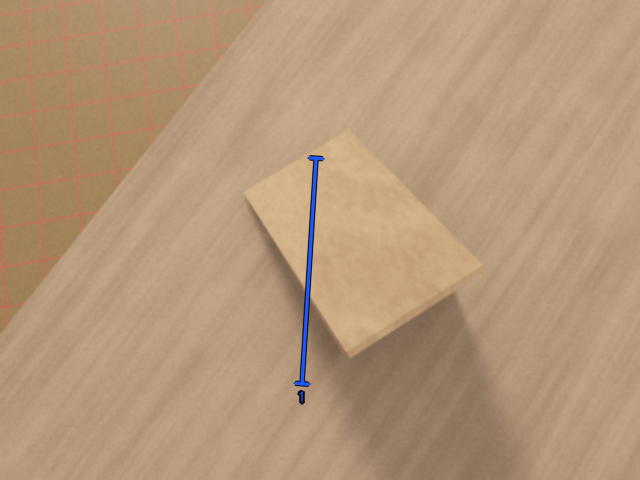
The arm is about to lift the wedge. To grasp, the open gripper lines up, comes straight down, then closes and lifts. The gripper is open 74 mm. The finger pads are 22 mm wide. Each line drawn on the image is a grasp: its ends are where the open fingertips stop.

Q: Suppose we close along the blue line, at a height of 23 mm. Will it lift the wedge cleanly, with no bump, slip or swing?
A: No.

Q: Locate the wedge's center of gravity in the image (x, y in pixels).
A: [364, 256]
